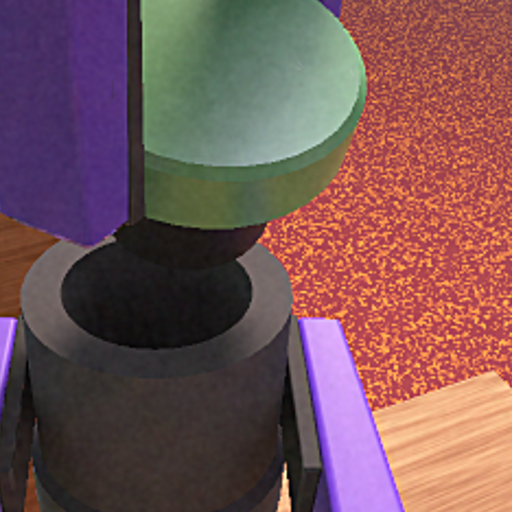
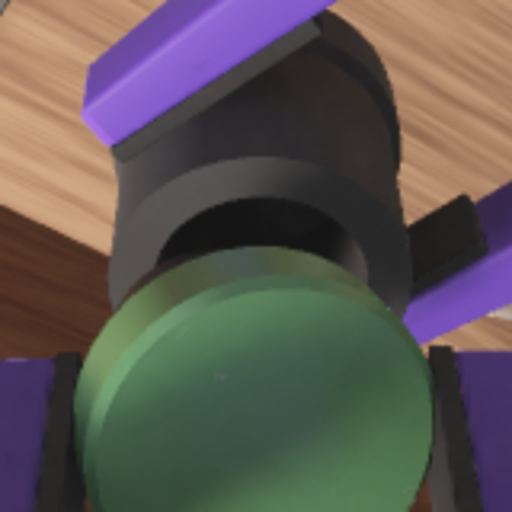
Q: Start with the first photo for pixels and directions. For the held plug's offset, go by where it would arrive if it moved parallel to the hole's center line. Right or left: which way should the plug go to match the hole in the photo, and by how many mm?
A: Left, 4 mm

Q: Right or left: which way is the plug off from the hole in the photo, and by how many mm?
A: Right, 4 mm

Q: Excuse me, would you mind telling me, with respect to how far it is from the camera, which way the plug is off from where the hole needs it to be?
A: Too far from the camera

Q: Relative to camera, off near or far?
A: Far

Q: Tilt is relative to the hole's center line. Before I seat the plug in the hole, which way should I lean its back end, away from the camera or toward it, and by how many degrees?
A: Away from the camera, by 22 degrees.

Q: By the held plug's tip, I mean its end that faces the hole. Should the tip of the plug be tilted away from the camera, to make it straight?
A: No

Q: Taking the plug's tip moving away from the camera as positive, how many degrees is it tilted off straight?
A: 22°

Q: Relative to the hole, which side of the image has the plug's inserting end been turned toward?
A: Left

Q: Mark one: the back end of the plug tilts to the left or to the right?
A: right

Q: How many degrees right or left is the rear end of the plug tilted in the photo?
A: 5° right.
